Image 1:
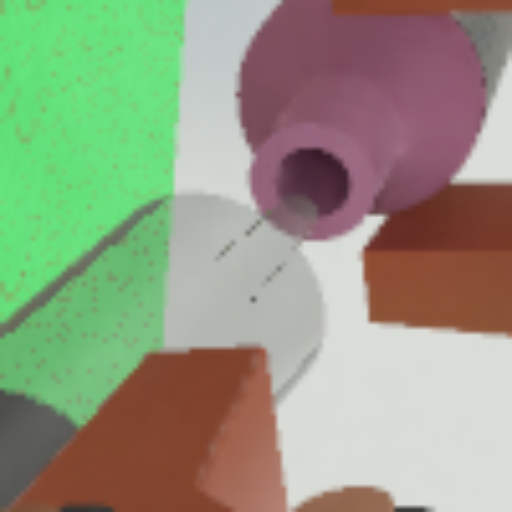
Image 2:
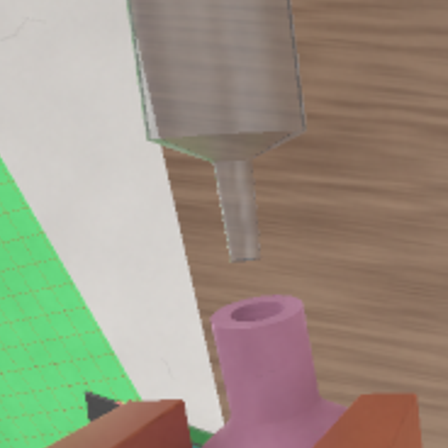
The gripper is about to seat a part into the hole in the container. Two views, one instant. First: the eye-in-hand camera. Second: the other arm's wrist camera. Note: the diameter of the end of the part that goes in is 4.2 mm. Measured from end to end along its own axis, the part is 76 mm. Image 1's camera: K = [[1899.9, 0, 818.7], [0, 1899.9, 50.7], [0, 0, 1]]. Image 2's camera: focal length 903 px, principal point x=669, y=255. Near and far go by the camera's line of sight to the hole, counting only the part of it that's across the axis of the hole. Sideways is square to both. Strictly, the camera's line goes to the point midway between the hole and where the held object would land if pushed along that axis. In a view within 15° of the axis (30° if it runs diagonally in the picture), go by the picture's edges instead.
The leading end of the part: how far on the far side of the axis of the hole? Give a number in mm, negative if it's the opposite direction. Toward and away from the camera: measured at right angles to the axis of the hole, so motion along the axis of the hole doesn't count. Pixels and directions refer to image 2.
0

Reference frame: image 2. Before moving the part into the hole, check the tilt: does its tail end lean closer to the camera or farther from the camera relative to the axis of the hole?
farther

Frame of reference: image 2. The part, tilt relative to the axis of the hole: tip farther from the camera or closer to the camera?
closer

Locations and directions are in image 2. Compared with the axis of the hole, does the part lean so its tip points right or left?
left

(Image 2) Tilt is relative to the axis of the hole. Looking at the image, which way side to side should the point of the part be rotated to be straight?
Right

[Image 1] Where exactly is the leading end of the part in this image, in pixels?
x=298, y=213

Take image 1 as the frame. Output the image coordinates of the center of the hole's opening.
x=312, y=182

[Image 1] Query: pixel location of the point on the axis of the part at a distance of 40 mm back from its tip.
x=24, y=490

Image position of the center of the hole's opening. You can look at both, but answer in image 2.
x=257, y=311

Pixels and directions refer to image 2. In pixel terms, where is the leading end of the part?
x=246, y=259

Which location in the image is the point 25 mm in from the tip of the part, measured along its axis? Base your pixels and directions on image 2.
x=217, y=49

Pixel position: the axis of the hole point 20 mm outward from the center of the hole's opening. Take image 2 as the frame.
x=226, y=153

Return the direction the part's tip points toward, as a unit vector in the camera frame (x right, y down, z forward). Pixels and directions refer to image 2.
[0.07, 0.99, 0.14]

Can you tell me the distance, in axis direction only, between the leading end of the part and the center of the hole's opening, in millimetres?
7 mm

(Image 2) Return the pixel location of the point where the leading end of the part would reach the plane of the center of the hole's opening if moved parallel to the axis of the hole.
x=256, y=312

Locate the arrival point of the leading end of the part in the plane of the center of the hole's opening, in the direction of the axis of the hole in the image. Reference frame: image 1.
x=317, y=182

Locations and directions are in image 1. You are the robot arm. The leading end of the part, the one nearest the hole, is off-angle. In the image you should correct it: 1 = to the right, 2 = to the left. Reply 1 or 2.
2

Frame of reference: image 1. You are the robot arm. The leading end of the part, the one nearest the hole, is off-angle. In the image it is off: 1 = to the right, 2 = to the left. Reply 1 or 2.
1
